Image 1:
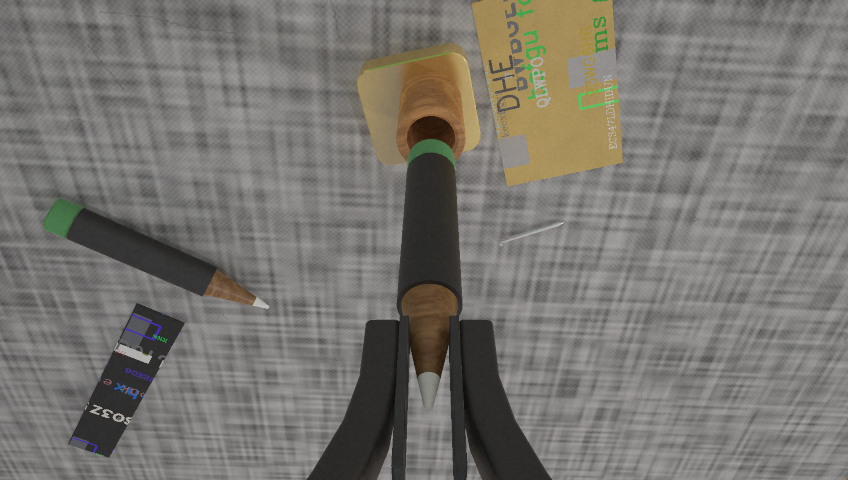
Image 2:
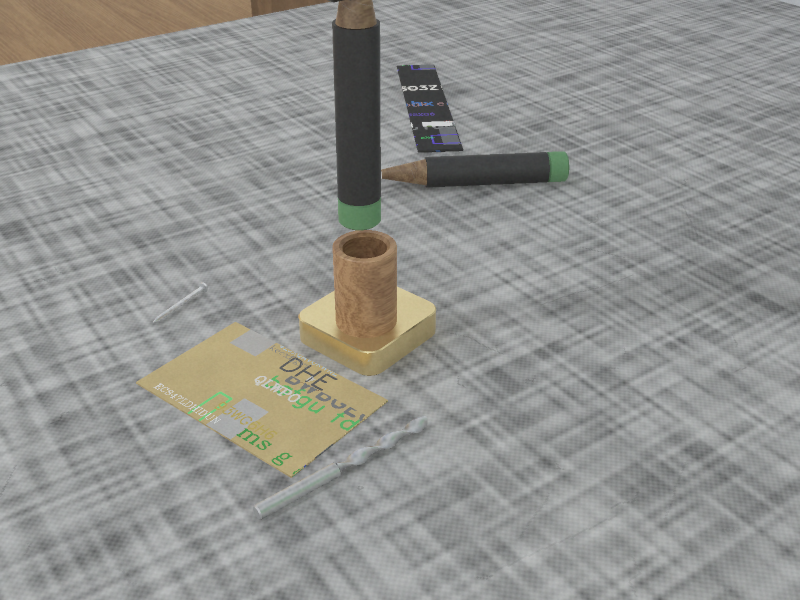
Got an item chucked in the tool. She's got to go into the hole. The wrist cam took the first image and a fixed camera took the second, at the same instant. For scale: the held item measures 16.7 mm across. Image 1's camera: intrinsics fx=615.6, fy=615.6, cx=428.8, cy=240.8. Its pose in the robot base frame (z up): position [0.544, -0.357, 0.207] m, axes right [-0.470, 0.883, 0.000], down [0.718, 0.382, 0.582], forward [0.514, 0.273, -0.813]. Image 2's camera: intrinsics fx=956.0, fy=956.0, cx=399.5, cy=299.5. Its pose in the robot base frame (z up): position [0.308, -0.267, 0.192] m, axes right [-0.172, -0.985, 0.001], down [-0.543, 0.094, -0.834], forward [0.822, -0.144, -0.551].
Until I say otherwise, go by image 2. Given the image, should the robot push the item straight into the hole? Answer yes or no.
No. Shift the item 1.7 mm right and 2.2 mm to the near side. Then push it straight in.
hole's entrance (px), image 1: [430, 140]
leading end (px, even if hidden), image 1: [431, 159]
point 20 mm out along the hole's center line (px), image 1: [431, 166]
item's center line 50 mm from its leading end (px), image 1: [430, 240]
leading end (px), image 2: [359, 221]
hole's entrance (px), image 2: [364, 245]
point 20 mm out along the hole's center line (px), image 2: [363, 200]
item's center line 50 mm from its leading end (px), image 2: [357, 99]
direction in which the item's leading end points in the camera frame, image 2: [-0.01, 0.84, 0.55]
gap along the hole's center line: 9.5 mm
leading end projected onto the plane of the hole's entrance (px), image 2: [360, 242]
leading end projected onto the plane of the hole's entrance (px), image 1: [431, 146]
